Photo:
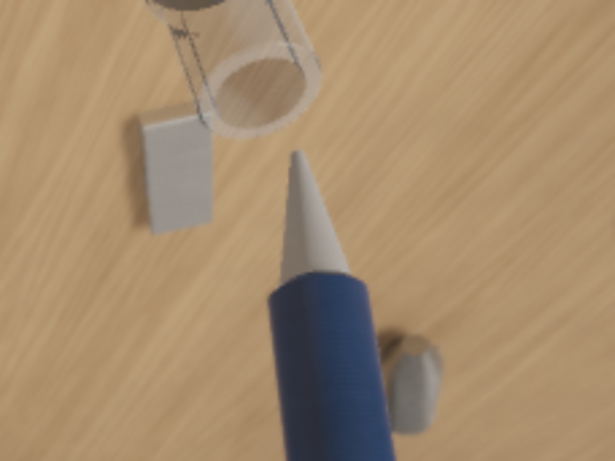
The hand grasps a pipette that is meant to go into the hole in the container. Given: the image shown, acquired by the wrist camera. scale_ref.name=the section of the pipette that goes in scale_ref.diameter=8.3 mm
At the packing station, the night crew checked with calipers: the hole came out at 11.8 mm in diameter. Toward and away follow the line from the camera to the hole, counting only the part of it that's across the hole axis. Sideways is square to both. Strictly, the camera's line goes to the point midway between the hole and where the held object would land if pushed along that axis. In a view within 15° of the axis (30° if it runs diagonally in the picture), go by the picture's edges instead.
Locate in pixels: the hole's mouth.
(259, 94)
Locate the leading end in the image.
(297, 154)
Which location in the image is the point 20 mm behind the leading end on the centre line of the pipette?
(318, 308)
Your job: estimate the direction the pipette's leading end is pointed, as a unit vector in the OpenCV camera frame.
[-0.03, -0.91, 0.41]
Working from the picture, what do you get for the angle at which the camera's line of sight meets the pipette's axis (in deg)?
58
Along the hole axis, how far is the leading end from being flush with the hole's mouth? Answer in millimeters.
11.0 mm
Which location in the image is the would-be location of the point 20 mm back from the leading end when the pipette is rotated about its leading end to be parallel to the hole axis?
(353, 289)
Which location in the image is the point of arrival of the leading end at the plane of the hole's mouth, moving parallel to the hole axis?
(270, 90)
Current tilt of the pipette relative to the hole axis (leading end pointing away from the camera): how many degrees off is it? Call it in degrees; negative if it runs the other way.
-6
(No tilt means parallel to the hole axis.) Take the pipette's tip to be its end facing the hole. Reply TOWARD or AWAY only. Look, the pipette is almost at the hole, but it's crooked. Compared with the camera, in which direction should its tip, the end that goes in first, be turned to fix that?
AWAY
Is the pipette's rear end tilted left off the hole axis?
yes
